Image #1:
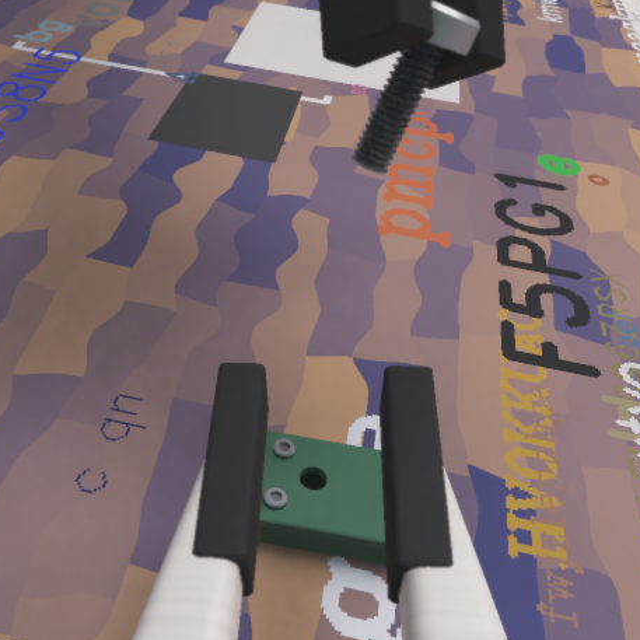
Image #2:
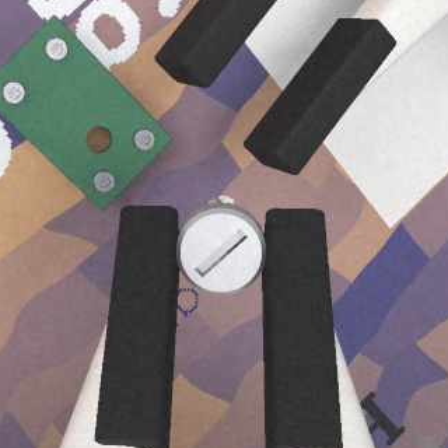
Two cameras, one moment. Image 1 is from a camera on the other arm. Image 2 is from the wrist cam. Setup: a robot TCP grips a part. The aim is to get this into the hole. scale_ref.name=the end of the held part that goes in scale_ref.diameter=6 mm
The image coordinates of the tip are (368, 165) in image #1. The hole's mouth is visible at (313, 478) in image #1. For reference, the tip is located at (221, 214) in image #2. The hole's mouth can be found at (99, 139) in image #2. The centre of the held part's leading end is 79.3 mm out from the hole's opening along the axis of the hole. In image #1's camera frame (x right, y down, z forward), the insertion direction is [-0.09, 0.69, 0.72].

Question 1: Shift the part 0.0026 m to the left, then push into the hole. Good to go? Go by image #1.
No. That move goes the wrong way. Tilt the part's rear end 12.8° to the left and 16.5° nearer to the camera, pivoting on its tip. Shift the part 0.0026 m to the right. Then guide it straight in.
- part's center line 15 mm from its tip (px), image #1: (415, 63)
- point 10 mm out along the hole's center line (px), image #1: (319, 452)
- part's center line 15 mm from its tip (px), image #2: (221, 238)
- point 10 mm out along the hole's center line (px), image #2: (108, 144)
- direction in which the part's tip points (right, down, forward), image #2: [0.08, -0.21, 0.97]
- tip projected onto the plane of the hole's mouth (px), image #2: (105, 148)
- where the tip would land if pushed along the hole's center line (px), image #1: (302, 474)
